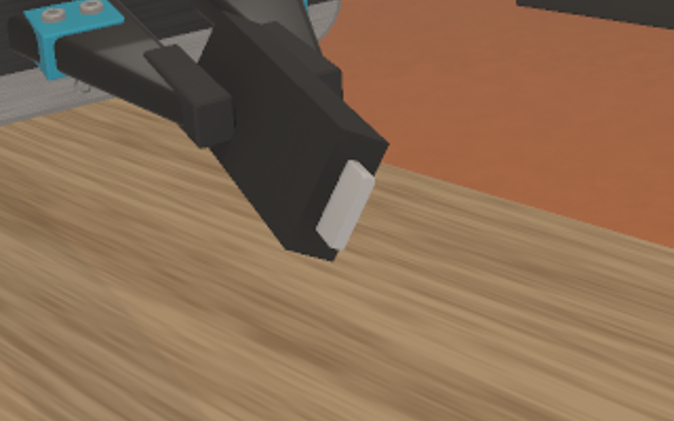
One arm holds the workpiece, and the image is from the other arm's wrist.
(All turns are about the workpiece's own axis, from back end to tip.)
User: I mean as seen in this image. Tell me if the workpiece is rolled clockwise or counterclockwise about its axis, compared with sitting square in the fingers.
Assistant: Clockwise
